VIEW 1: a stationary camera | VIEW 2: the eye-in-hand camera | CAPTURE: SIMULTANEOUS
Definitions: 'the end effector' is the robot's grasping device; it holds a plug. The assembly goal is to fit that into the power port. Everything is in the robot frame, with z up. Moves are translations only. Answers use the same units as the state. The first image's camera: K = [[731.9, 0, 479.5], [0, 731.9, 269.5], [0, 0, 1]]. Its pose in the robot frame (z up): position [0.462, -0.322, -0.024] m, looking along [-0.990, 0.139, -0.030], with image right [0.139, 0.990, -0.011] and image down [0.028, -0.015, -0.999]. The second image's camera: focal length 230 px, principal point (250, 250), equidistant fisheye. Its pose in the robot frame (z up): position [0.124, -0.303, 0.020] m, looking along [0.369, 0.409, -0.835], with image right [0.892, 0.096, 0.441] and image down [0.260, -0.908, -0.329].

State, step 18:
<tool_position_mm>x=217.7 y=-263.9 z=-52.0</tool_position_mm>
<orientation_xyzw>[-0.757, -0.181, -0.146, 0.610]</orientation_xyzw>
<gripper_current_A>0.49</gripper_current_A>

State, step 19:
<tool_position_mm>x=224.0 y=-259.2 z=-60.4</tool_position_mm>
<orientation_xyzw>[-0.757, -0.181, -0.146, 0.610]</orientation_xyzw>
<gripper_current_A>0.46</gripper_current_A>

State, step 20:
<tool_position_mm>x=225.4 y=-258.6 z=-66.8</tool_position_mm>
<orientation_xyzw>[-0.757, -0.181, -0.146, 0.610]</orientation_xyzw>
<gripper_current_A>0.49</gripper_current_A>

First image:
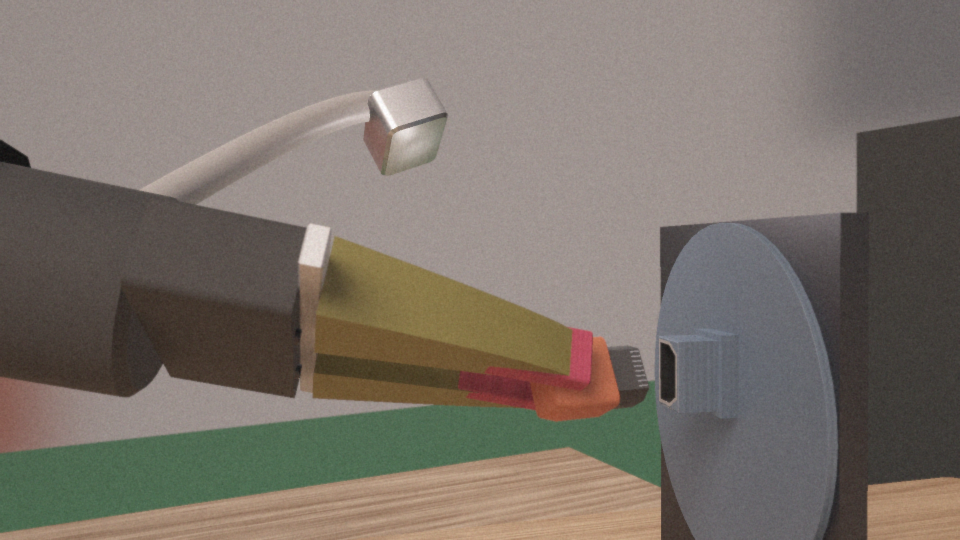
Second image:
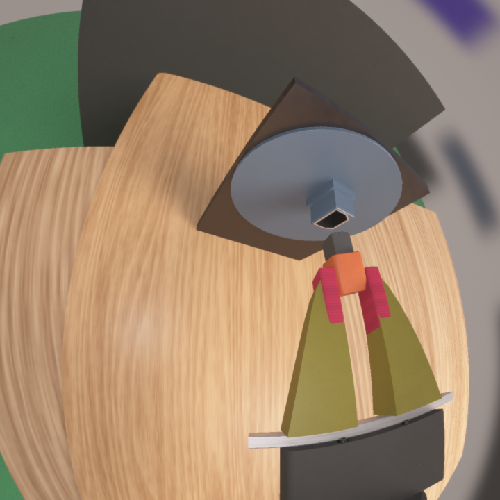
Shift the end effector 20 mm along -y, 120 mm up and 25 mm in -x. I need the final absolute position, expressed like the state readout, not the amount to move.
x=200.4 y=-278.6 z=53.2

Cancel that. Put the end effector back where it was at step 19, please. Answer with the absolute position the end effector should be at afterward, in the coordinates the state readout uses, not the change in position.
x=224.0 y=-259.2 z=-60.4

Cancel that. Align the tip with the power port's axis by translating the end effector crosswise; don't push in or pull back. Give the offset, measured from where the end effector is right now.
x=-0.9 y=0.0 z=-0.4
